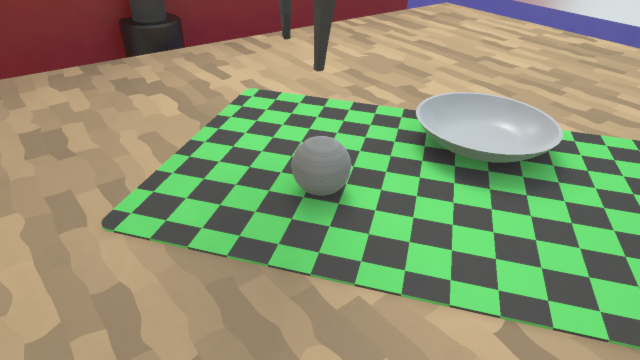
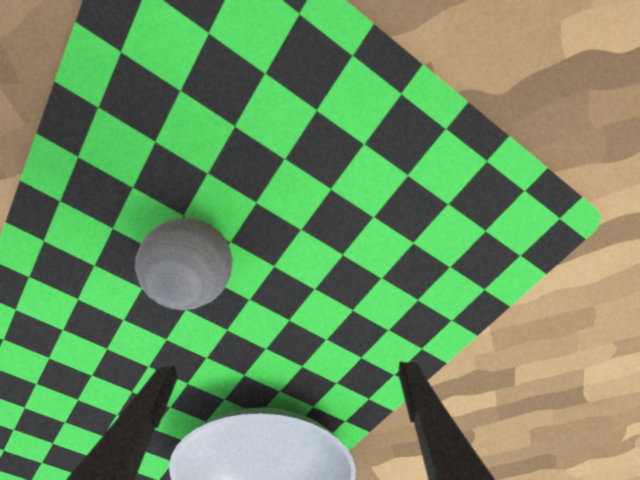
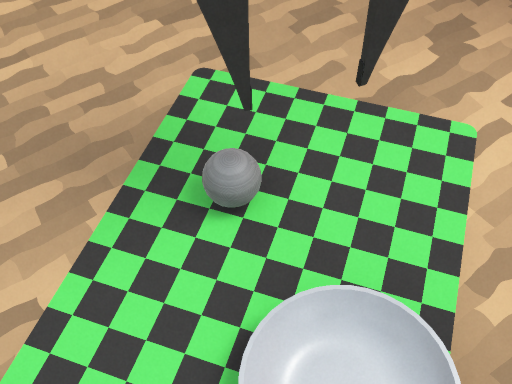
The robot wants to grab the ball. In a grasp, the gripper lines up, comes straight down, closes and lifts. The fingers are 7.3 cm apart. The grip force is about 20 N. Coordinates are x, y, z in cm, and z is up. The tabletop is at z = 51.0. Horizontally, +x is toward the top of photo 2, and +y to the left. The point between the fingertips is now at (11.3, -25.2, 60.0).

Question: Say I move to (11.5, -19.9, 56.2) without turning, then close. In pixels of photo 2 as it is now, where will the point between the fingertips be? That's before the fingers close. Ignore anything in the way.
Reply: (163, 296)

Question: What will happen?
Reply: The fingers miss it, and close on air.

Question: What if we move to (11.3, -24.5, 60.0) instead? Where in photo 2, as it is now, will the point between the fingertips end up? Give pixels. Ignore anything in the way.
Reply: (264, 369)

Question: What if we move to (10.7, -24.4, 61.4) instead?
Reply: (258, 419)

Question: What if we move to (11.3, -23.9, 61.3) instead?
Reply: (242, 403)
